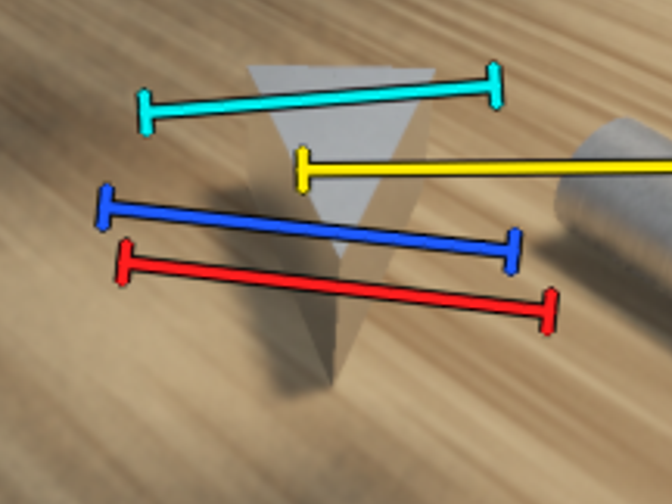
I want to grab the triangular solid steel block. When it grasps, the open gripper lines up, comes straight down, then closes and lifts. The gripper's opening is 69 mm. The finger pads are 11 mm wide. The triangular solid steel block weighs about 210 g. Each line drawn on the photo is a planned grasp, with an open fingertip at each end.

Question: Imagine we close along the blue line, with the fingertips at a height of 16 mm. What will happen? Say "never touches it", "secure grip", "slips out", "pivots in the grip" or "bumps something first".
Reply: secure grip
